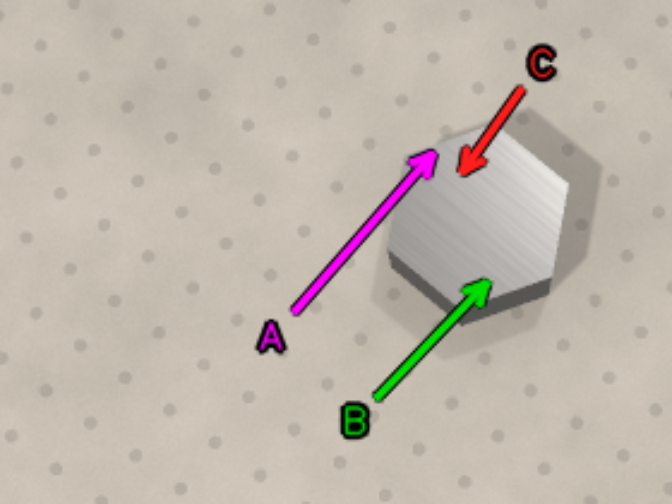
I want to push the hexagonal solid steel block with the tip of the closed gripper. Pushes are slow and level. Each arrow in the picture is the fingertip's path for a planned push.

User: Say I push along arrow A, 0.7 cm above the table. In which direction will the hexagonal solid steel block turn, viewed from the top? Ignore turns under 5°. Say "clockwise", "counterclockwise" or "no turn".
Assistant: clockwise
